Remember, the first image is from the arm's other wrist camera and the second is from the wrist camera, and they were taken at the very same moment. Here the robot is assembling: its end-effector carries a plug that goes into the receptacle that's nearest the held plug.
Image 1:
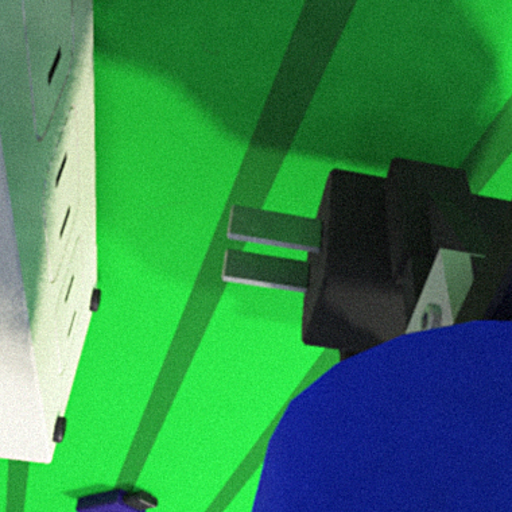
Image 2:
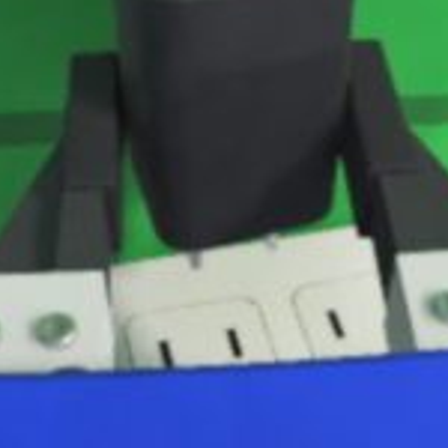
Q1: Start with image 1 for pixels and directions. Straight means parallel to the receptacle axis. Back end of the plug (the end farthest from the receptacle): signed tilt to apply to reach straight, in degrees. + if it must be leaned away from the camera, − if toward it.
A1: 2°

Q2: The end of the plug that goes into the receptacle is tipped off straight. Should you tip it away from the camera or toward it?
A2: toward

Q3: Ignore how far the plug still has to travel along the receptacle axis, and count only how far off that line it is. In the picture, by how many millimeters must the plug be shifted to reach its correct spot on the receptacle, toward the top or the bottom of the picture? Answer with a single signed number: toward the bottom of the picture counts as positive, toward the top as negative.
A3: -2 mm

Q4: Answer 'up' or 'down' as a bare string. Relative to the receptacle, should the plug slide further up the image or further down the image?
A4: up

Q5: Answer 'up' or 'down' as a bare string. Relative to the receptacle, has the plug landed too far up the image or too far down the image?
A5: down

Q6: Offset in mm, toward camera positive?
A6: -3 mm

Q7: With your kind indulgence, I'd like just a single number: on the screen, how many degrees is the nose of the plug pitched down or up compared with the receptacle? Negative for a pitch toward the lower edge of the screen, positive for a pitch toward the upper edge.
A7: -2°
